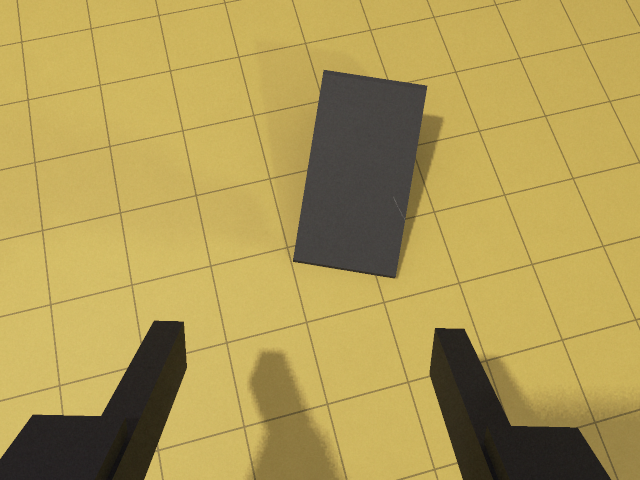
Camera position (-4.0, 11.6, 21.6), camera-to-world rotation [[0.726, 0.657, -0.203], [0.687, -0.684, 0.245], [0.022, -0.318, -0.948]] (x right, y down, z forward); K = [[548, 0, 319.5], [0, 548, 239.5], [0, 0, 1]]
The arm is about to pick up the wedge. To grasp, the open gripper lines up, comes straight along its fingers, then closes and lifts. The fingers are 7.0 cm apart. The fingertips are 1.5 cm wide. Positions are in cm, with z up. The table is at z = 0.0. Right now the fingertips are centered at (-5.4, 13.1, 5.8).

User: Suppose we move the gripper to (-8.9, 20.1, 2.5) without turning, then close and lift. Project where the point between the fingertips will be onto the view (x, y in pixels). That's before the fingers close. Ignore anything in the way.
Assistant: (368, 162)

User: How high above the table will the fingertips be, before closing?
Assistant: 2.5 cm

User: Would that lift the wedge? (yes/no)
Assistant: no
